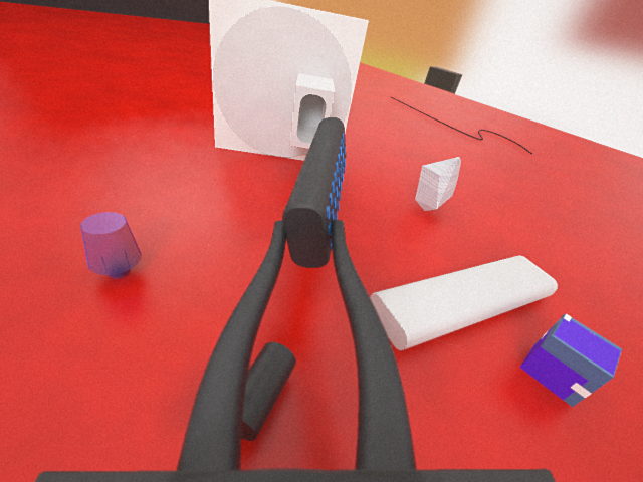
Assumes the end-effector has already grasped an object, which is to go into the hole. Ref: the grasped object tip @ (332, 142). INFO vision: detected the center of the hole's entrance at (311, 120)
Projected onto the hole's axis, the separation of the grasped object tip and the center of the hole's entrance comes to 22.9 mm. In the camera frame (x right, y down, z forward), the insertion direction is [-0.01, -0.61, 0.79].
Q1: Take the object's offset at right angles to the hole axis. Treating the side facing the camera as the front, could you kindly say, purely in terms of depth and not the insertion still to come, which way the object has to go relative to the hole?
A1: Toward the front
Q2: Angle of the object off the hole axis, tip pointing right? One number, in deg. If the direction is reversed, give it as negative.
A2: +8
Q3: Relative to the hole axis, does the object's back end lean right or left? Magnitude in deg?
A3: left, 8 degrees
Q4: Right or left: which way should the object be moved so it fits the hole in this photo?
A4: left
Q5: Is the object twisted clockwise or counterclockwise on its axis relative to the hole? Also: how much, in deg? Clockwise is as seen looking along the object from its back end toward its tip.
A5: counterclockwise, 15 degrees
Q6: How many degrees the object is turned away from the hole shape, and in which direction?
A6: 15° counterclockwise
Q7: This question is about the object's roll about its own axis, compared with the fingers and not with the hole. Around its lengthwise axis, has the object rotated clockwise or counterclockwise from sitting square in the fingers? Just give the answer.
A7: counterclockwise
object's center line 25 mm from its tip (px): (329, 155)
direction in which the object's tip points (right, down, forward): [0.13, -0.62, 0.78]
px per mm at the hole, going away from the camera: 1.3
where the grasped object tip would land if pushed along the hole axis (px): (331, 131)
